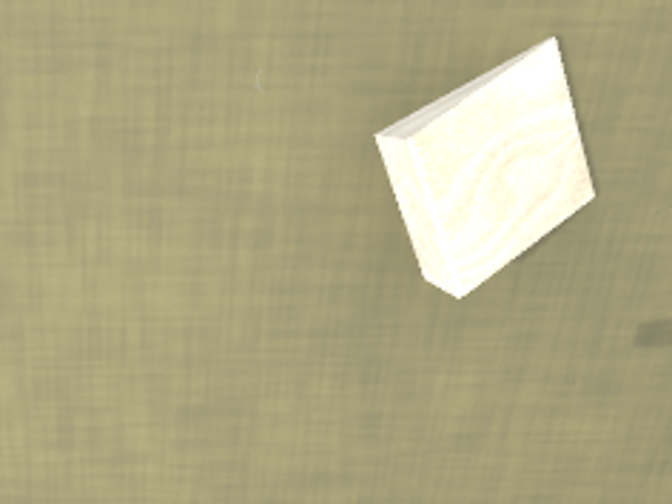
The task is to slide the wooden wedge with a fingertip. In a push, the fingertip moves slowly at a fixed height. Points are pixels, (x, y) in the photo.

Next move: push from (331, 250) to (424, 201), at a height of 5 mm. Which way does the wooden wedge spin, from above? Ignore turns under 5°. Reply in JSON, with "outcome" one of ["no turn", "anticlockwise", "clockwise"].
{"outcome": "no turn"}
